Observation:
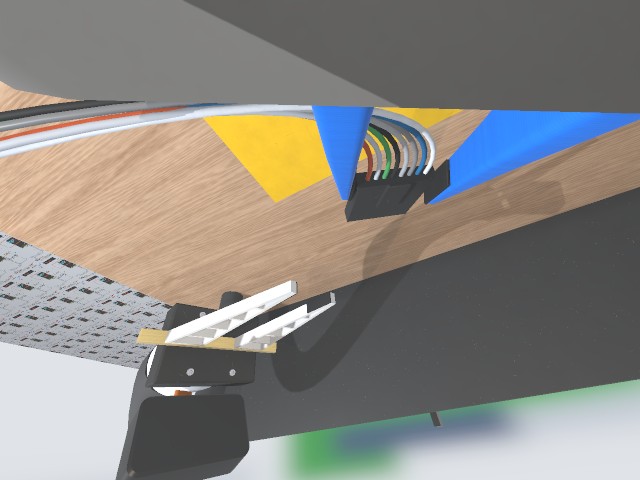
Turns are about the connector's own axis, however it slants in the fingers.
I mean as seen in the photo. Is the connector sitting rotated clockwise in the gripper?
no
